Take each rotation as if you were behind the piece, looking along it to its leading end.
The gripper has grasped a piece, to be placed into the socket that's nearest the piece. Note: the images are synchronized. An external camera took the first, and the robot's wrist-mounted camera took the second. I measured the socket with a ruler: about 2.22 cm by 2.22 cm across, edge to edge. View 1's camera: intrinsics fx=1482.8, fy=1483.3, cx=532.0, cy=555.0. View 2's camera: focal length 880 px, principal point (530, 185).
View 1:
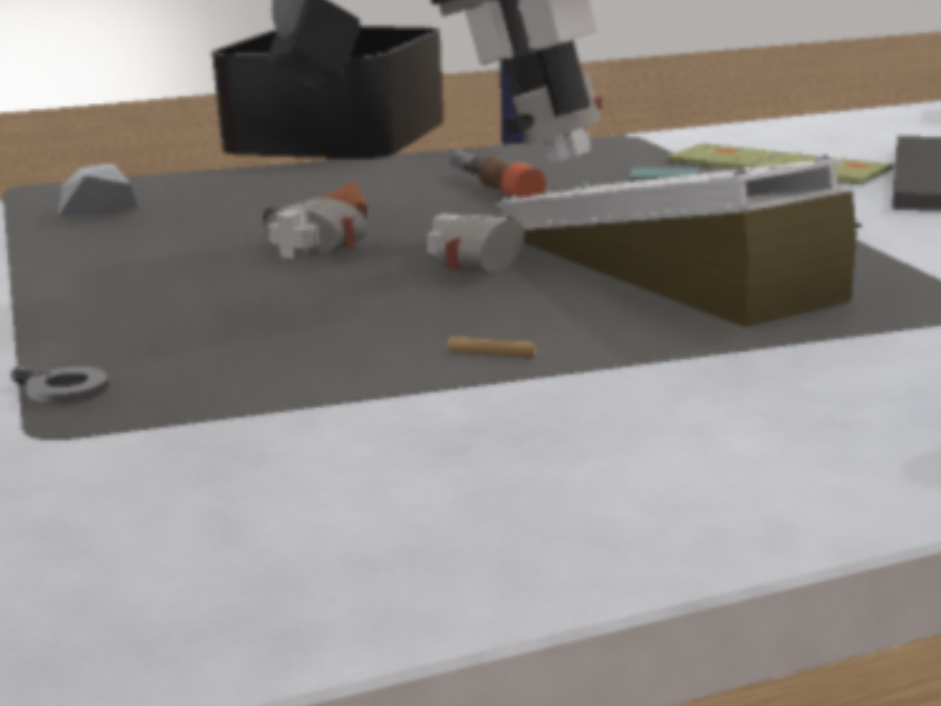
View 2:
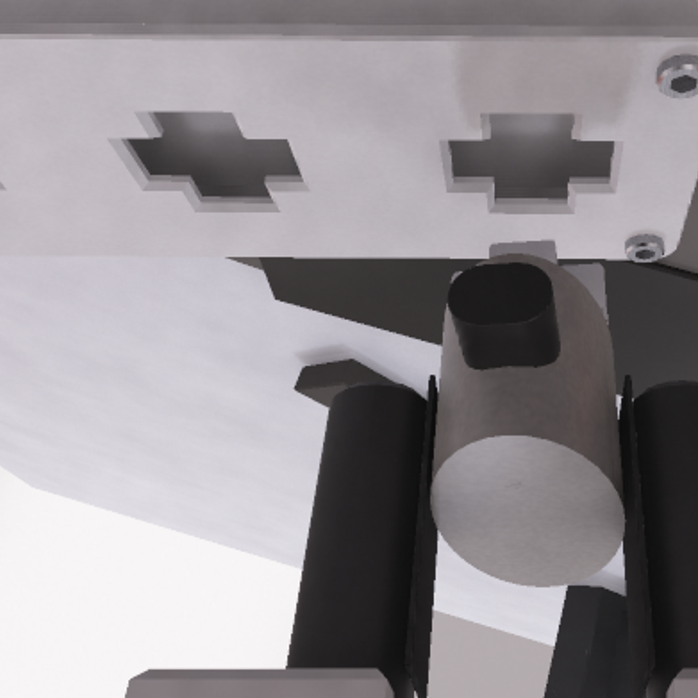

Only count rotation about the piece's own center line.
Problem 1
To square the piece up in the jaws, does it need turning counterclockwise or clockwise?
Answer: clockwise

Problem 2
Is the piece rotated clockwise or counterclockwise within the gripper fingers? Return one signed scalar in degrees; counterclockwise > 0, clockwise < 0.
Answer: 6

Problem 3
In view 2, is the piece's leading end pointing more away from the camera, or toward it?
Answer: away
